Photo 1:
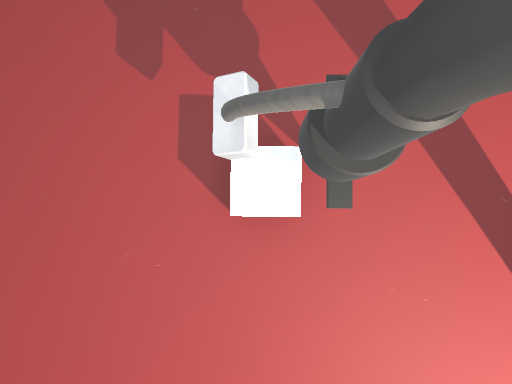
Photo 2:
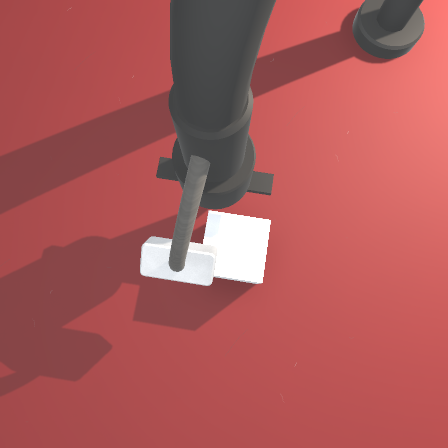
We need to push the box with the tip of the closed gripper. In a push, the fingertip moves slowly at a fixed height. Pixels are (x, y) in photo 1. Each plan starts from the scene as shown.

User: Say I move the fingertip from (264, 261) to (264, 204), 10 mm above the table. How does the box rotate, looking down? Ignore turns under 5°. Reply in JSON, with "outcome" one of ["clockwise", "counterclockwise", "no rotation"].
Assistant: {"outcome": "no rotation"}

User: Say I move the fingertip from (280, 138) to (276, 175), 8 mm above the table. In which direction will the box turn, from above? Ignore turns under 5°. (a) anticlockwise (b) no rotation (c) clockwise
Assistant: c

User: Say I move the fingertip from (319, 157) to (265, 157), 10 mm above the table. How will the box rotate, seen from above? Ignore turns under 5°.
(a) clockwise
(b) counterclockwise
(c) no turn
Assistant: b

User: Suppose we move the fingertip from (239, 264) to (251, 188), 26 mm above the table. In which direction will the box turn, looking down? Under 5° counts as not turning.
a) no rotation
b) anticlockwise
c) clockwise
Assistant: c

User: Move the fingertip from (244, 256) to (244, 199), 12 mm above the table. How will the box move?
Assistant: It slides, and turns clockwise by about 20° (seen from above).

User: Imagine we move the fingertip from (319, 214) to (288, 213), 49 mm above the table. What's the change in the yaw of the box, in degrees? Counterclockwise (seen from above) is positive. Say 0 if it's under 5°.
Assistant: -12

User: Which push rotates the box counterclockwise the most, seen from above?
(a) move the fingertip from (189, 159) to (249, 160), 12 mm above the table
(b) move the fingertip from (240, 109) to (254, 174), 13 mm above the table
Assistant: (b)

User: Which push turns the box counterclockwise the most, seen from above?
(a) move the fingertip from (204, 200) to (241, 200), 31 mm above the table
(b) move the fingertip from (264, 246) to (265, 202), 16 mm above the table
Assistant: (a)
